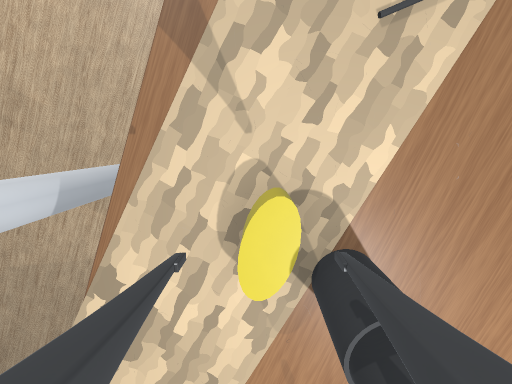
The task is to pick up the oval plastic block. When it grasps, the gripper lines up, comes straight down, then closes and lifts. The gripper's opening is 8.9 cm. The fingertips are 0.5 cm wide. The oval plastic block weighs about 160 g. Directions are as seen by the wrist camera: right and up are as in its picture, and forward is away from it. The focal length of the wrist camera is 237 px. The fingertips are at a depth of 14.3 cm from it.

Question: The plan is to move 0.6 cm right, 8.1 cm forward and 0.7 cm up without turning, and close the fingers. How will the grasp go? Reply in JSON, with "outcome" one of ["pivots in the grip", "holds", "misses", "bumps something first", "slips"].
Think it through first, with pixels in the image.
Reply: Open fingertips: (217, 225) and (311, 224)
Their height above the table: 2.6 cm
Way in: clear.
The fingers overlap it by 1.7 cm from their tips.
Width at the pads: 4.9 cm
Once gripped, the pads press on it about 10° from head-on.
Weight: about 160 g
Center of mass: (267, 241), 1.9 cm horizontally from the middle of where it's gripped
The pads can hold that.
Answer: {"outcome": "holds"}
